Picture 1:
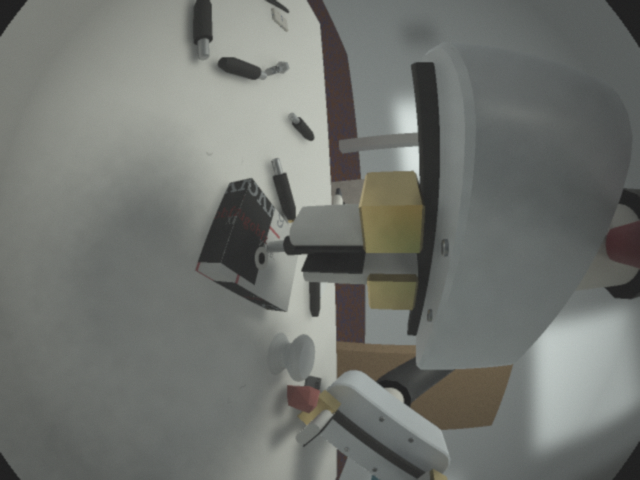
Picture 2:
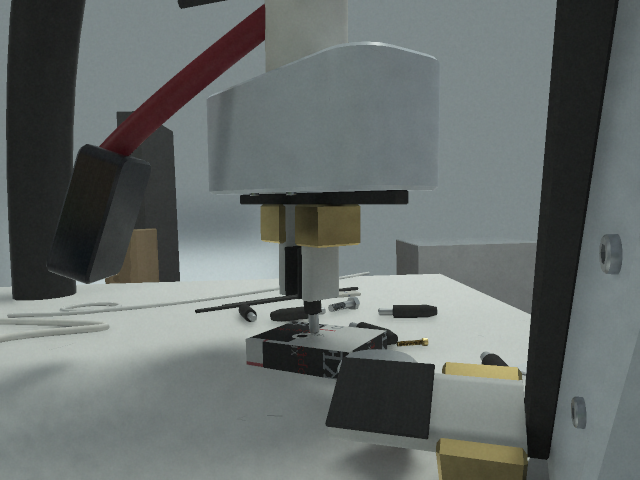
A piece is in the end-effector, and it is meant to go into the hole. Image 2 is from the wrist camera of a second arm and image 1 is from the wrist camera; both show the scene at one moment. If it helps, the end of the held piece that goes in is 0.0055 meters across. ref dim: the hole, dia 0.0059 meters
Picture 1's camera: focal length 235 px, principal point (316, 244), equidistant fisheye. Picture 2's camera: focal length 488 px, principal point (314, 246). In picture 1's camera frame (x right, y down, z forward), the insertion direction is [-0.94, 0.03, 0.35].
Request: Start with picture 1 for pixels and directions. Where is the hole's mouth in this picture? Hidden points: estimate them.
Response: (261, 258)
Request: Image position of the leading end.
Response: (269, 247)
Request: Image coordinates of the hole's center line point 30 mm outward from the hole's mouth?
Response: (322, 258)
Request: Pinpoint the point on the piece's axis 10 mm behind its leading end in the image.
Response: (286, 245)
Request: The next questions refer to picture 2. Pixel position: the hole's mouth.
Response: (302, 336)
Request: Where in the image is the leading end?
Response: (314, 332)
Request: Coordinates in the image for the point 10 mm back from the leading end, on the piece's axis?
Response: (313, 314)
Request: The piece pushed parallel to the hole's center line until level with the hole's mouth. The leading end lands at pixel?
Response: (314, 333)
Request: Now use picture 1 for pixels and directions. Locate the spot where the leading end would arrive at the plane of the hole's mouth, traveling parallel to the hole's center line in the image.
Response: (268, 247)
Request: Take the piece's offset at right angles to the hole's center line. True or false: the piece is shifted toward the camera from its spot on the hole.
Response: False
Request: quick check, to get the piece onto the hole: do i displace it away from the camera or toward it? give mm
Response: toward the camera, 6.3 mm
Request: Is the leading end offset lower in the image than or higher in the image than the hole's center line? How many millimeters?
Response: 5.2 mm higher
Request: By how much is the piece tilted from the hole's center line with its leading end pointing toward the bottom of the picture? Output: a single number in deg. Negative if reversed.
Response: 3
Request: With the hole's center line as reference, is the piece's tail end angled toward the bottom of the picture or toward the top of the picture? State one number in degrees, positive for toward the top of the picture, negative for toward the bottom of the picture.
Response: 3
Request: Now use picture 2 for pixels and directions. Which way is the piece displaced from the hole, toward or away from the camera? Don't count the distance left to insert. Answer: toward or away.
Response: away
